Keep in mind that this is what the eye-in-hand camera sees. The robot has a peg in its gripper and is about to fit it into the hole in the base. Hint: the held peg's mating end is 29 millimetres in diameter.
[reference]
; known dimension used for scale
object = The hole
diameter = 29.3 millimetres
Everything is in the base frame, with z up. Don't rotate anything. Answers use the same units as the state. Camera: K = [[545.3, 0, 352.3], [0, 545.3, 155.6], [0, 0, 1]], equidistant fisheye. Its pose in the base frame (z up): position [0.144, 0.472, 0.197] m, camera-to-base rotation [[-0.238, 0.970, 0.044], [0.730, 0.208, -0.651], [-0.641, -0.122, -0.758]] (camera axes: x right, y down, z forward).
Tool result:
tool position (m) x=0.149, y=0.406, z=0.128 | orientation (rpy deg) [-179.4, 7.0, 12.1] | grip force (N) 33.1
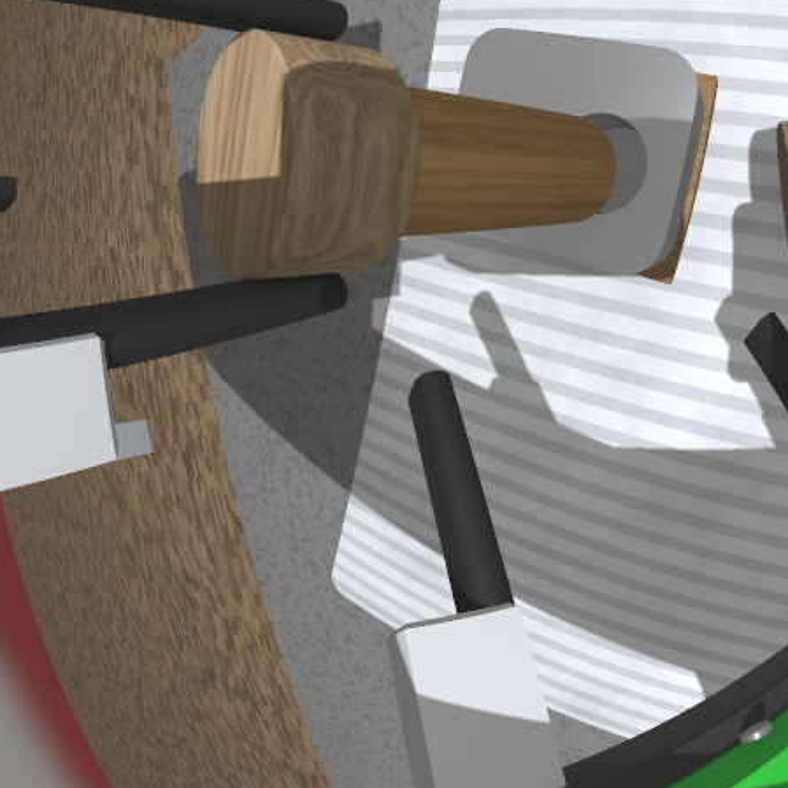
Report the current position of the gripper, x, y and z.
x=0.149, y=0.406, z=0.128
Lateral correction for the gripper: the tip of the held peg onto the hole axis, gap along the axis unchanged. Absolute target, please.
x=0.145, y=0.410, z=0.128
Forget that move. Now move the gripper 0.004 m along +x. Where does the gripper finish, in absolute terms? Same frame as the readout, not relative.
x=0.153, y=0.406, z=0.128
